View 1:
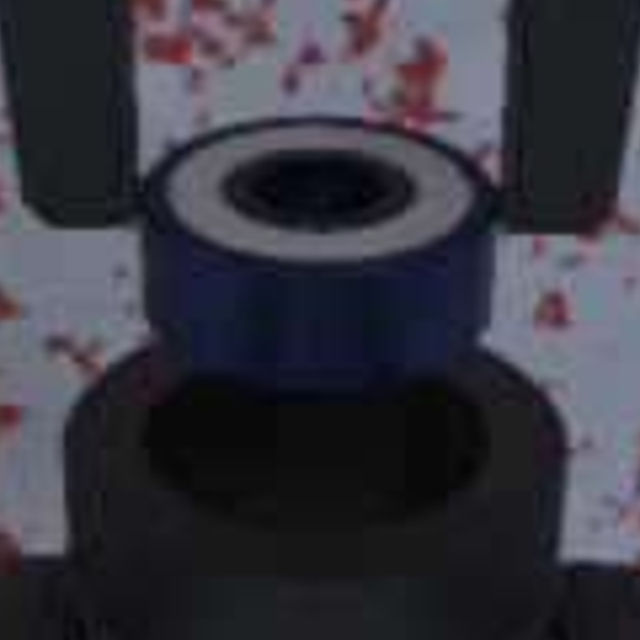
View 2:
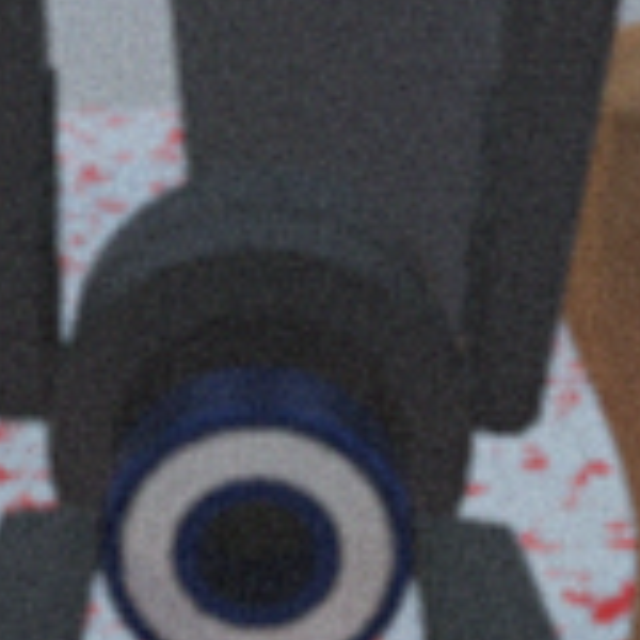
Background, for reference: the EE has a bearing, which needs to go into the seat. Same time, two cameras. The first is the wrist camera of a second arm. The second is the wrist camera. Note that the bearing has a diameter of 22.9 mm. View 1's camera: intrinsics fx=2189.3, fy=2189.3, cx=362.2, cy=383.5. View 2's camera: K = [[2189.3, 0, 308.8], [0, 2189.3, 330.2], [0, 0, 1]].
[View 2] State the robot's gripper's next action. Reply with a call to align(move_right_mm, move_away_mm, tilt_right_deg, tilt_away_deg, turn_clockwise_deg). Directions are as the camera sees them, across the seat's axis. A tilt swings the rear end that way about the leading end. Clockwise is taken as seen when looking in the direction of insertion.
align(0.0, 0.0, 0, 0, 0)
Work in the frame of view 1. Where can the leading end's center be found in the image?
(317, 298)
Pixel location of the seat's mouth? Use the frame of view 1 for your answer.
(316, 433)
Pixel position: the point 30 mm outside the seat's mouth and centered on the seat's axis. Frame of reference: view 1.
(321, 13)
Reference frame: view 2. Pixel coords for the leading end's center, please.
(258, 507)
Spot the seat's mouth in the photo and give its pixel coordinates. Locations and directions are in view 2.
(259, 451)
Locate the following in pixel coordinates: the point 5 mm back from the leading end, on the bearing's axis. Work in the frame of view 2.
(257, 537)
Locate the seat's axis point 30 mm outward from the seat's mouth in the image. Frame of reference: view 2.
(254, 634)
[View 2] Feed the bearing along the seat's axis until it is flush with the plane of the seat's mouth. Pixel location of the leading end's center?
(259, 451)
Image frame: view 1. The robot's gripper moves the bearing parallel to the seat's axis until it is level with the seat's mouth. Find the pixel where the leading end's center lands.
(316, 433)
